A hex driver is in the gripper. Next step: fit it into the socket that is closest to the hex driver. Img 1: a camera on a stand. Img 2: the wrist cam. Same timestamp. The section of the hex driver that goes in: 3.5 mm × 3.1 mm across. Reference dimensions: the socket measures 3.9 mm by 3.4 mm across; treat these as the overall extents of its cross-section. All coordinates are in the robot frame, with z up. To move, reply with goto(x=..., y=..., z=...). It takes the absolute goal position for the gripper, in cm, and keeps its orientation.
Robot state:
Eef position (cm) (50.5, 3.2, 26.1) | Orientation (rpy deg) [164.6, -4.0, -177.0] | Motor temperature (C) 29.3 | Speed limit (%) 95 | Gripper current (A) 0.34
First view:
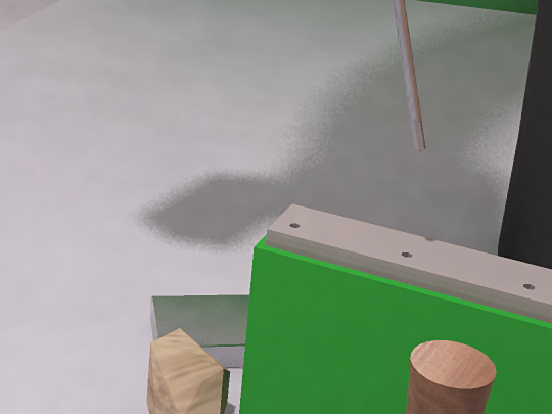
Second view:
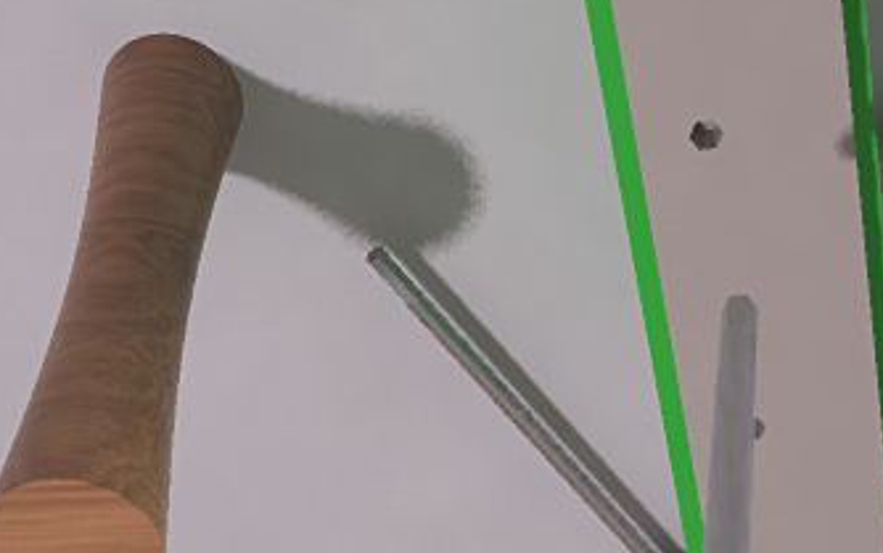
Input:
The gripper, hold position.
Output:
goto(x=50.5, y=3.2, z=26.1)

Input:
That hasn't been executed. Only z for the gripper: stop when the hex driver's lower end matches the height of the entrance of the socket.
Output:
goto(x=50.5, y=3.2, z=22.4)
